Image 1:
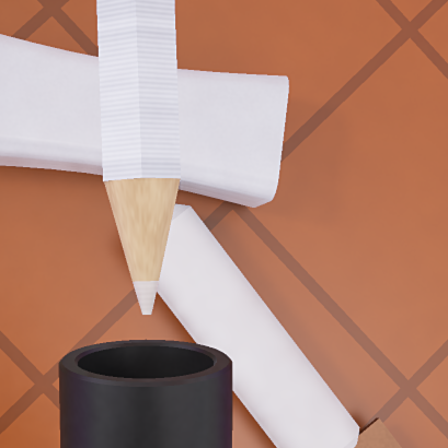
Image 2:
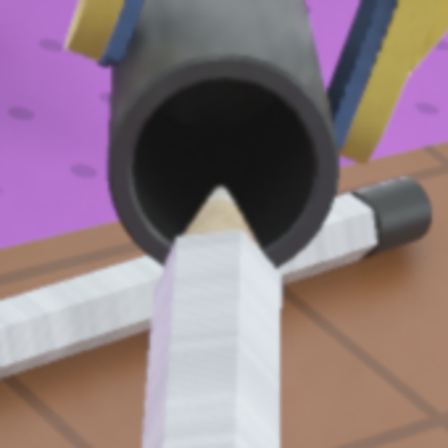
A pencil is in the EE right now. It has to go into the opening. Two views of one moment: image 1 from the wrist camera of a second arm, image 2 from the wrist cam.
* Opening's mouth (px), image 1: [145, 359]
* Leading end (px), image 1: [146, 314]
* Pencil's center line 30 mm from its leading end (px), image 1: [137, 56]
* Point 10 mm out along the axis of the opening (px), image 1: [145, 274]
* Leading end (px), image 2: [220, 193]
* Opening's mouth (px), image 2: [223, 171]
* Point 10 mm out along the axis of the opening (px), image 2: [226, 205]
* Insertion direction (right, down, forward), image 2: [0.01, -0.46, 0.89]
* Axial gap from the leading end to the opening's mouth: 5.2 mm
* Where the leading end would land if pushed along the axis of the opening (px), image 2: [219, 176]
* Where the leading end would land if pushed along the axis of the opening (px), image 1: [147, 358]
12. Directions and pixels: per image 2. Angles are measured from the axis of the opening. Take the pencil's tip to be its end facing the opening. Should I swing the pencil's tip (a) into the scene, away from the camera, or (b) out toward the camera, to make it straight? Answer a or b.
a
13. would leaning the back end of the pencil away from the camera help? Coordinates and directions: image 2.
no
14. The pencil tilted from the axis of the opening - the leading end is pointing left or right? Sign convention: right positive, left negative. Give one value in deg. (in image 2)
3
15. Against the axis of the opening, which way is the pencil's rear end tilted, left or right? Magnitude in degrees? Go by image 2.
Left, 3°
